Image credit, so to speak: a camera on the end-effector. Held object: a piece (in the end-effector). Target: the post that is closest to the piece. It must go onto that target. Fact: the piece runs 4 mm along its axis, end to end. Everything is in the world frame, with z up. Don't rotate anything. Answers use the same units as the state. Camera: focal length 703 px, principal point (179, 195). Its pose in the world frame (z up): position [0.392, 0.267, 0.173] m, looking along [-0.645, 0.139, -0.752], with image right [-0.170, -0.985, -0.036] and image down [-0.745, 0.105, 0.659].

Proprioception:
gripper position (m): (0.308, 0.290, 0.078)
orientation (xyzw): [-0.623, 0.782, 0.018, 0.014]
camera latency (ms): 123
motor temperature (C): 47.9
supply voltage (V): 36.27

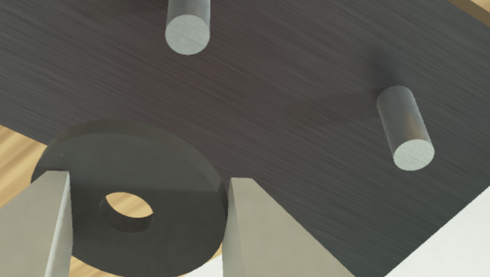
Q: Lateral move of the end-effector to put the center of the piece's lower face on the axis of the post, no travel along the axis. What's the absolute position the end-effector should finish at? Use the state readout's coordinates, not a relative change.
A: (0.320, 0.279, 0.078)
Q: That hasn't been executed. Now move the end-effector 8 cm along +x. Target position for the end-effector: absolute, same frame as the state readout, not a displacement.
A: (0.388, 0.290, 0.078)
